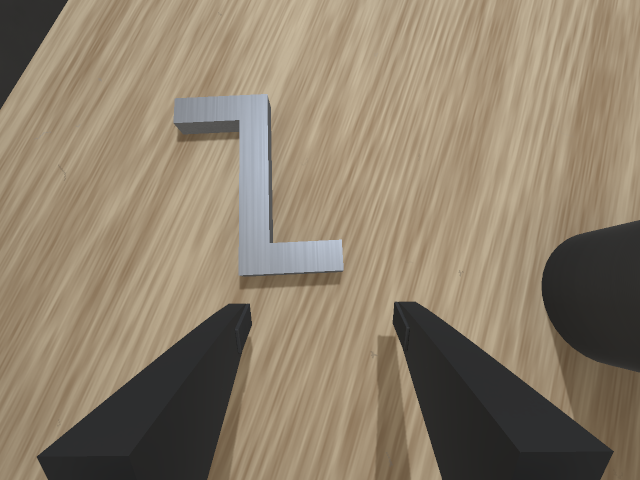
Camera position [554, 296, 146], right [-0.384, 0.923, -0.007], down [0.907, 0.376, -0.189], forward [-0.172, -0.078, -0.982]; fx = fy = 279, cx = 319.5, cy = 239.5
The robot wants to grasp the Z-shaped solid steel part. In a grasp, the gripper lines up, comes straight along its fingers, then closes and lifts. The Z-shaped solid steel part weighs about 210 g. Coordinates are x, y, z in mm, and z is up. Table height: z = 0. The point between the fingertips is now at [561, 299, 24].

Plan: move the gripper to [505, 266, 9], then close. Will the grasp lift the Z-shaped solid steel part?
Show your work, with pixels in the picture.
Open fingertips: [246, 184] and [361, 182]
Their height above the table: 9 mm
Way in: a finger hits the Z-shaped solid steel part at [244, 195].
Answer: No.

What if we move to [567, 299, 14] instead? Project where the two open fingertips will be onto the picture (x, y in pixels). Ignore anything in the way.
[251, 324] and [383, 323]

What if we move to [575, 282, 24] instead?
[199, 330] and [342, 328]
